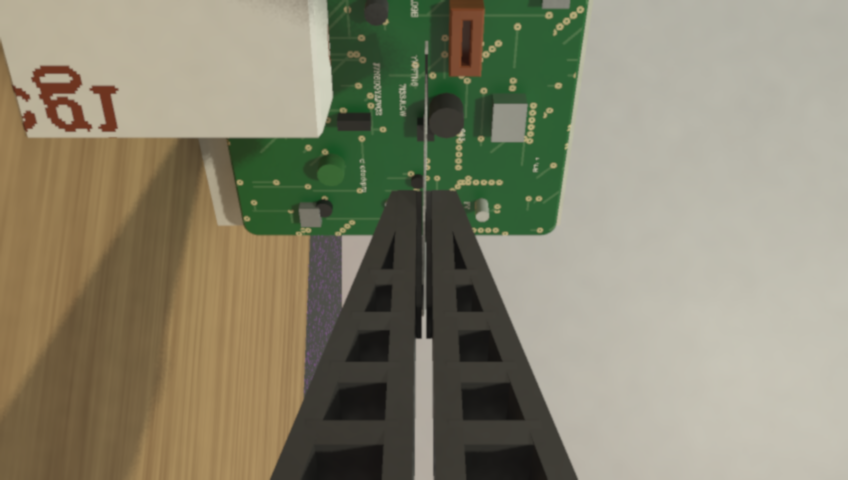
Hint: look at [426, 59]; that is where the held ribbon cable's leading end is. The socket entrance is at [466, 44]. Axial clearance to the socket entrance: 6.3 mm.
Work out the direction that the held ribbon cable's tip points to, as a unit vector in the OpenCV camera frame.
[0.01, -0.79, 0.61]

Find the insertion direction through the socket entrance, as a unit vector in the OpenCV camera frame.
[0.00, -0.65, 0.76]

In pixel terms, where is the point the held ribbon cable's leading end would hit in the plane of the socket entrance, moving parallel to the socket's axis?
[426, 44]

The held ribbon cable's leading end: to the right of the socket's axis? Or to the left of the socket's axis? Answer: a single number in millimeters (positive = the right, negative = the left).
-8

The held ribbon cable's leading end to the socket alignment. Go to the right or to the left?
right

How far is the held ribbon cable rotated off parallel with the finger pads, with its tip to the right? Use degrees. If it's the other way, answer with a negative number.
+1

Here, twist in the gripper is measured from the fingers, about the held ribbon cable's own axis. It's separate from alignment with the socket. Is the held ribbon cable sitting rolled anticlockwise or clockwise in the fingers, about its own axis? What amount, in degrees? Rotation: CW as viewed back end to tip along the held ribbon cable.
0 degrees

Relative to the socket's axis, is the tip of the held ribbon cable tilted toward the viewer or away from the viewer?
toward

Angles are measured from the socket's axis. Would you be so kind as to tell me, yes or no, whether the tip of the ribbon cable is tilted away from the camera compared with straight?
No

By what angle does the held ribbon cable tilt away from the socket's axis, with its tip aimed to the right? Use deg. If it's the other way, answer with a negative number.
+1

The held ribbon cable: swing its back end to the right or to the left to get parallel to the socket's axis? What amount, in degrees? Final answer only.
1 degree right
